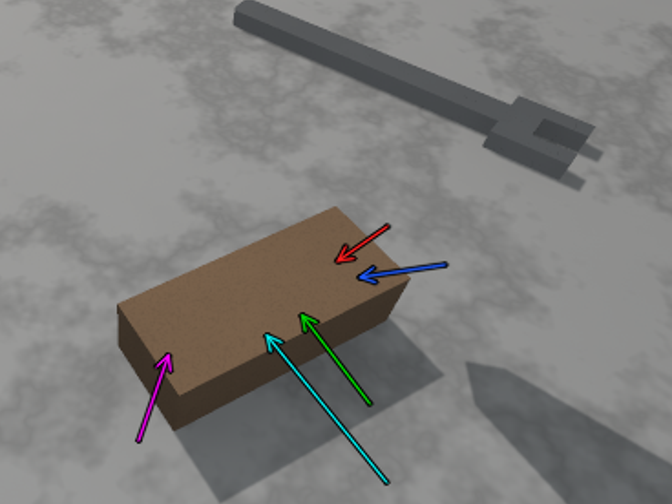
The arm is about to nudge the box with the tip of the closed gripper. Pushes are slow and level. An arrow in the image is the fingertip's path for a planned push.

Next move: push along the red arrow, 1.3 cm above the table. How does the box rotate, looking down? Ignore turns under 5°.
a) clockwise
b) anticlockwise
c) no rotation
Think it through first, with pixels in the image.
The push goes from (387, 226) to (338, 260).
In the image, it goes mostly left.
The center of mass is at (259, 312).
The push's line passes through the center of mass.
Pushing left, through the center of mass, slides it with almost no turn.
Answer: c
